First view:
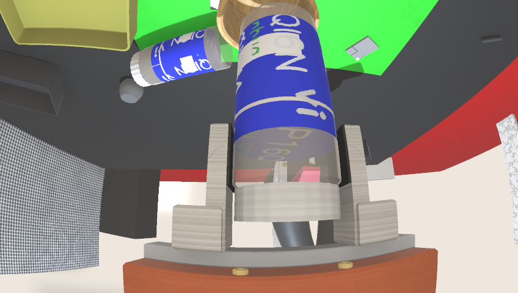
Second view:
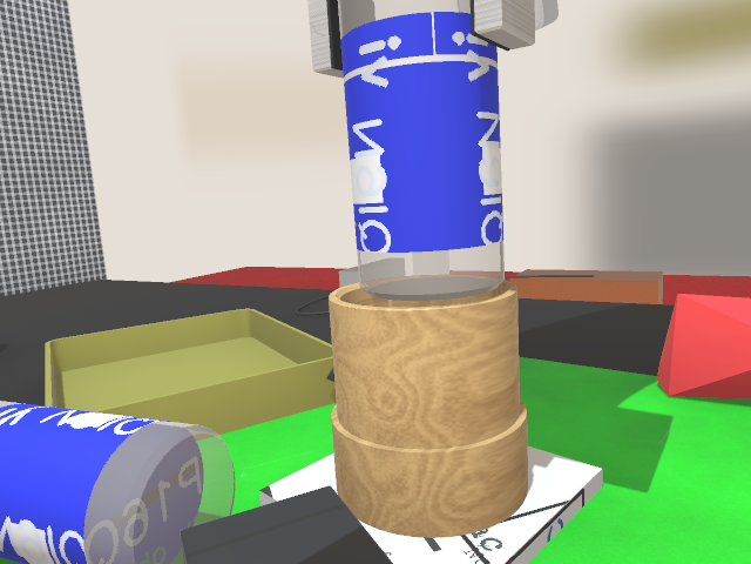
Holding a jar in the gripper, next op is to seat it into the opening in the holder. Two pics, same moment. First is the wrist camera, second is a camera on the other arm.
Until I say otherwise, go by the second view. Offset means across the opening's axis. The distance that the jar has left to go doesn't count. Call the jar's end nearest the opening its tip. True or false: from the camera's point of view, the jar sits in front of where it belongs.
True
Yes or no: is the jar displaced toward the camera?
Yes
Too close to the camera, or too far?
Too close.
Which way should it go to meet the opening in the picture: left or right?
Left
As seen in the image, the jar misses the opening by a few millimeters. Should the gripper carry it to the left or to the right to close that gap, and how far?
To the left, 3.1 mm
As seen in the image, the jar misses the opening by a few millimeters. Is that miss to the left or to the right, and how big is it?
To the right, 3.1 mm
